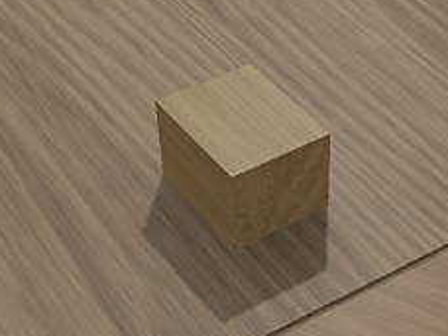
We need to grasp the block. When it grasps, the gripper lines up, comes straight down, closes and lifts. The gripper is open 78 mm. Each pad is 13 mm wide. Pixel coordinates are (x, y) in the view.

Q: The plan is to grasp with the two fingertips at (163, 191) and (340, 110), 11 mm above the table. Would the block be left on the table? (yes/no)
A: no
